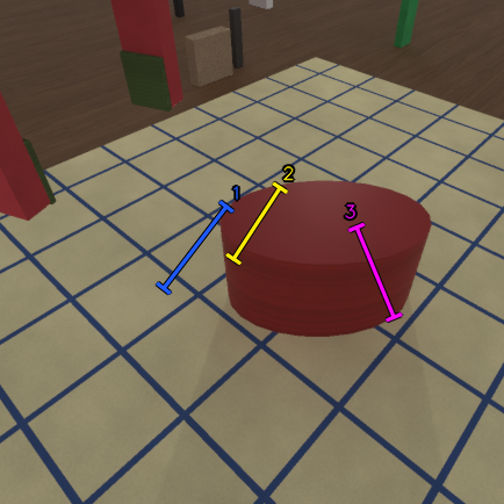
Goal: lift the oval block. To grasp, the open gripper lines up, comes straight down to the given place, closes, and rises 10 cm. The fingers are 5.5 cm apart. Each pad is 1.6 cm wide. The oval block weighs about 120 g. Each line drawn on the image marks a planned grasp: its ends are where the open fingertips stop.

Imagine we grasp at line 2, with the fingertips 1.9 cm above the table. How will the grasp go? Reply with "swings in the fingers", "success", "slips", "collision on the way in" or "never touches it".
collision on the way in
